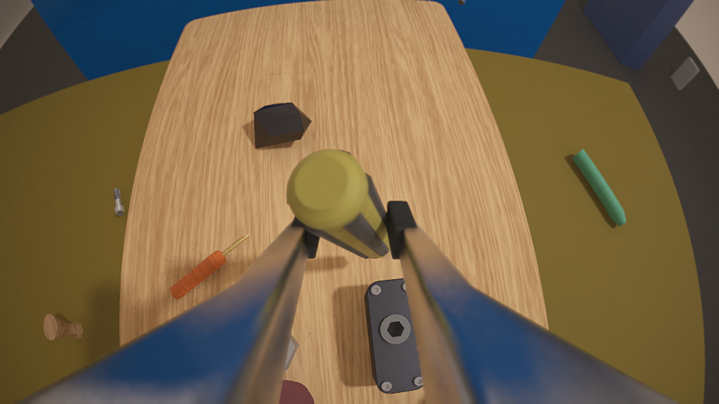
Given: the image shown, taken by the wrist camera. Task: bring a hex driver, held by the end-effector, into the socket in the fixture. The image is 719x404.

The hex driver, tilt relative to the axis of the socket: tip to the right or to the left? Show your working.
Tip at [385, 251]
50 mm back along its center line: [374, 239]
If it were straight, that would be at [398, 224]
The difference has a component of 24.6 px to the left
At about 2.32 px/mm, that's 24.6 / 2.32 = 10.6 mm
Its tail end leans asin(10.6 / 50) = 12° that way, so its tip points to the right
=> Right
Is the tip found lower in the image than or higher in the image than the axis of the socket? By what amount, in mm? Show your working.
Tip at [385, 251], socket at [395, 329]
Gap along the axis ≈ 2.5 mm
Pushed straight in, it lands at [384, 252]
Its miss has a component of 77.3 px toward the top of the picture
Scale that way ≈ 1.71 px/mm
Offset = 77.3 / 1.71 = 45.2 mm
=> 45.2 mm higher
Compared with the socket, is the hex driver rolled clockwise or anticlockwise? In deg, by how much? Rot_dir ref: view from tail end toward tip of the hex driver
6° clockwise
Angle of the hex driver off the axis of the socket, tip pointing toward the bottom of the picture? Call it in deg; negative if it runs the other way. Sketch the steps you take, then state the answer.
Tip at [385, 251]
50 mm back along its center line: [374, 239]
If it were straight, that would be at [398, 224]
The difference has a component of 13.8 px toward the bottom of the picture
At about 2.23 px/mm, that's 13.8 / 2.23 = 6.2 mm
Its tail end leans asin(6.2 / 50) = 7° that way, so its tip points toward the top of the picture
=> -7
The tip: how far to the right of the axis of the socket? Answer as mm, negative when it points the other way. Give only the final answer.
-5.3
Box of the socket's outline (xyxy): [387, 321, 404, 337]
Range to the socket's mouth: 18.1 cm
